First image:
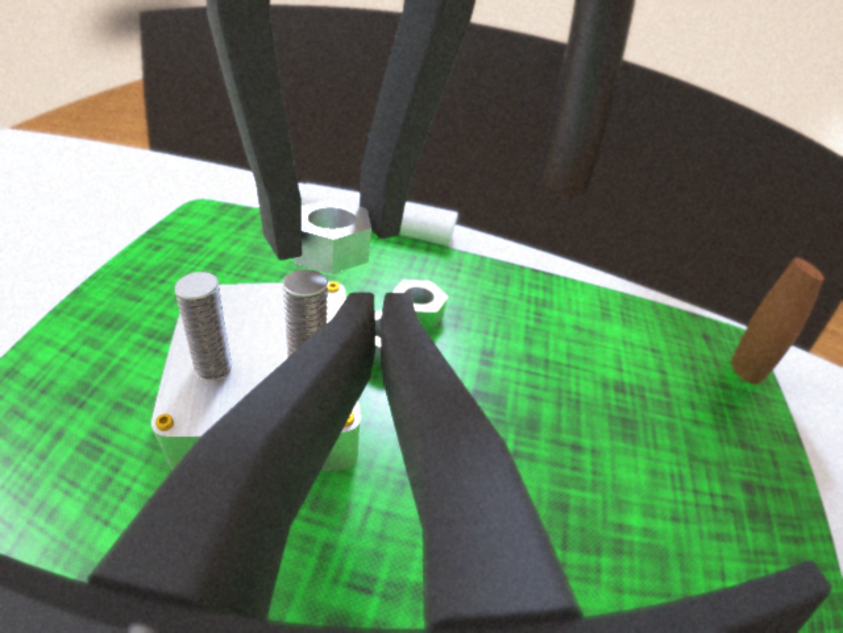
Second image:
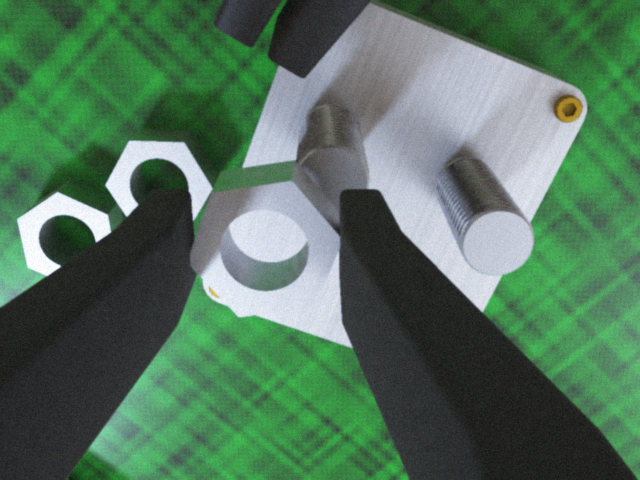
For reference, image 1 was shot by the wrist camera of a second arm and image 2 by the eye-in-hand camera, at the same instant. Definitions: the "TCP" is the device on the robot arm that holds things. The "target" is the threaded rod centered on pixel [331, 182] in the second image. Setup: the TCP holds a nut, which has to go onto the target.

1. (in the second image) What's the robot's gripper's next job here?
Shift the nut 11.9 mm to the right and 8.9 mm toward the viewer. Then slide it straight on.
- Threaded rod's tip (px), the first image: (305, 281)
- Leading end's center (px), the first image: (330, 251)
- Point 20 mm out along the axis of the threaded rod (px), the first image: (304, 228)
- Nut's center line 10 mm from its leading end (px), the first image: (331, 227)
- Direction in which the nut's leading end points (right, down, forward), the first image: [-0.12, 0.77, 0.63]
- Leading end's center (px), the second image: (269, 225)
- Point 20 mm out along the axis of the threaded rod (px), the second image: (333, 216)
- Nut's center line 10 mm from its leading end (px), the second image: (265, 244)
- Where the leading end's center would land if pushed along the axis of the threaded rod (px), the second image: (271, 217)
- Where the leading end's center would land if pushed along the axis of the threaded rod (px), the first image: (330, 261)
